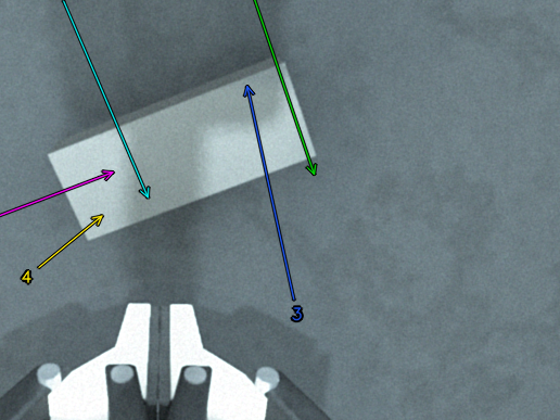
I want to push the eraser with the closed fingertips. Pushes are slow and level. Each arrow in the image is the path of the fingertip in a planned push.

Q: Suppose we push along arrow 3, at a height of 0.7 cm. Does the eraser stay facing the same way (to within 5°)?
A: No

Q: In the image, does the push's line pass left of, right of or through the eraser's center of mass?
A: Right of it

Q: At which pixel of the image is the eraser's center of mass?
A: (181, 148)

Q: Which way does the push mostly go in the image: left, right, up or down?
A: up

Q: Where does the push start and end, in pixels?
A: From (293, 299) to (247, 86)
